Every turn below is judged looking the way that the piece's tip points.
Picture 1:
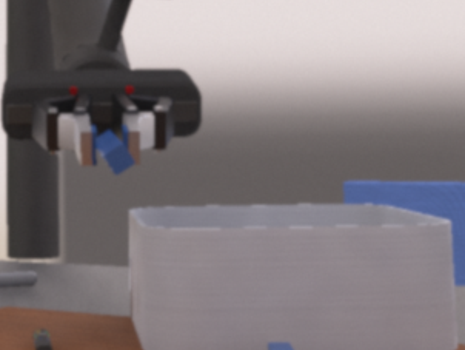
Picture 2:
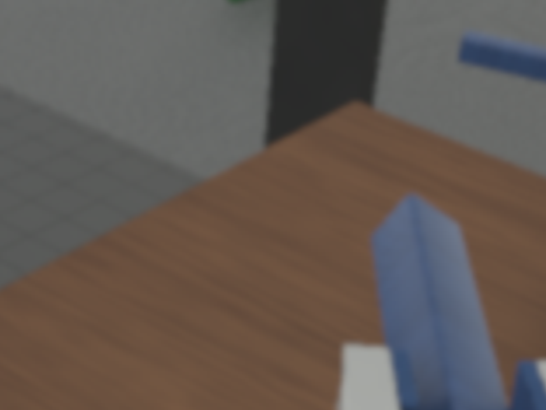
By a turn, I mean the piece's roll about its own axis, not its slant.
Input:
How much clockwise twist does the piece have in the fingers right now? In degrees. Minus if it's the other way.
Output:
32
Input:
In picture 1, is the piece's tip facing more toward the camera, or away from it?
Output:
toward
